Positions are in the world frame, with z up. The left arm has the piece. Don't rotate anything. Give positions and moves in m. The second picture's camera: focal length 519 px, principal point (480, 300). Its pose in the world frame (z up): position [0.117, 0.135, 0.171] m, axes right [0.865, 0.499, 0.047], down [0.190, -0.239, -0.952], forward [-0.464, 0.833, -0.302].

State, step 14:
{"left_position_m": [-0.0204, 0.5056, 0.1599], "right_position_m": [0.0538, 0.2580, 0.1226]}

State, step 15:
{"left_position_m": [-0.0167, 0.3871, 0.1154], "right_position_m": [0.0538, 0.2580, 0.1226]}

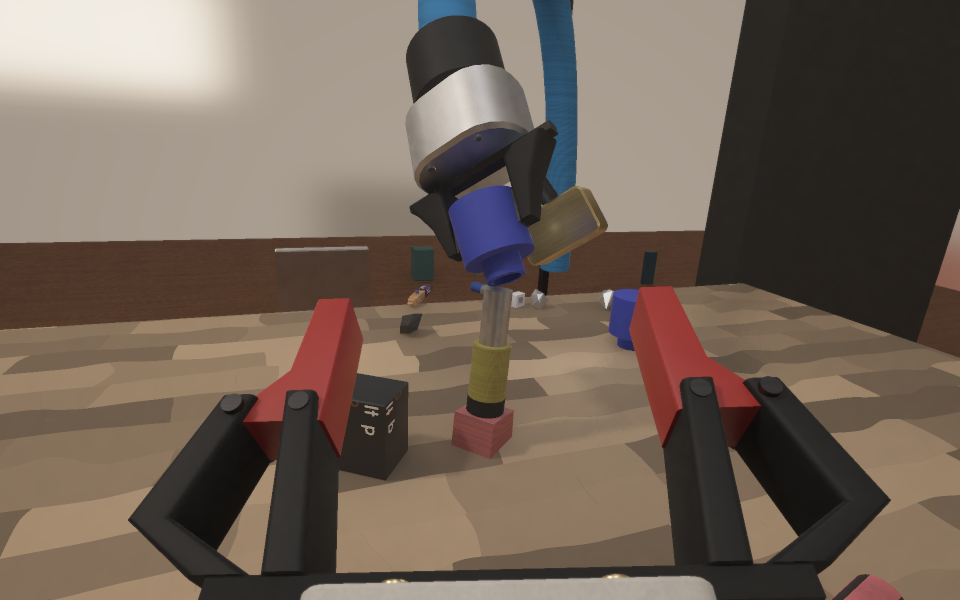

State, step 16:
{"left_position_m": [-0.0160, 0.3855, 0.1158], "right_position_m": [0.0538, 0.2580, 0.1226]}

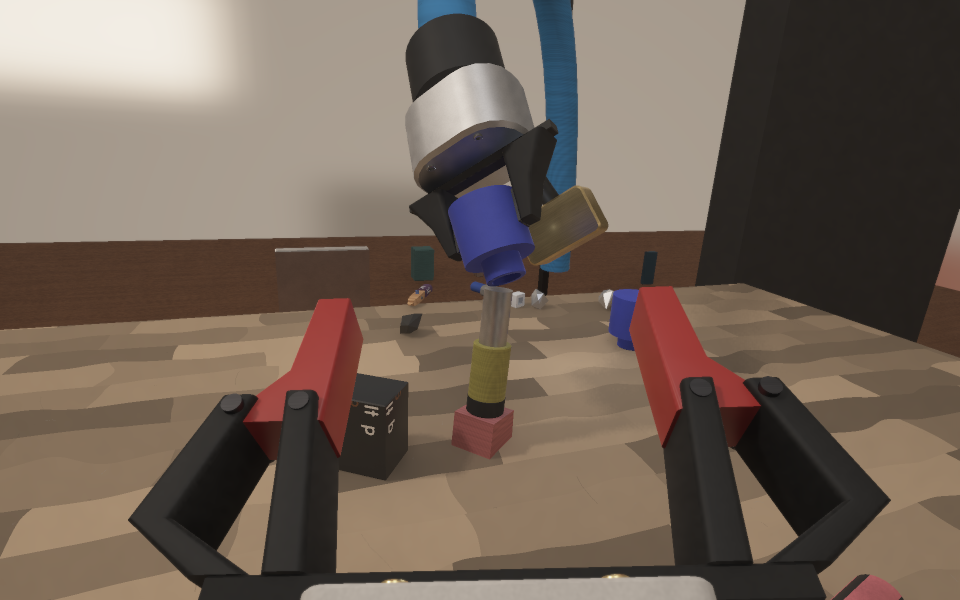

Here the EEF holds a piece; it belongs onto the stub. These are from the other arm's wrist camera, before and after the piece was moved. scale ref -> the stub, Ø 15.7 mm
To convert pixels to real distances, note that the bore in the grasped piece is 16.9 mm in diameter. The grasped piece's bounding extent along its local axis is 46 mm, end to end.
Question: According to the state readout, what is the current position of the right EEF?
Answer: [0.0538, 0.2580, 0.1226]
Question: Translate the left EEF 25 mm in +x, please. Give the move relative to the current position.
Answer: [0.0250, 0.0000, 0.0000]
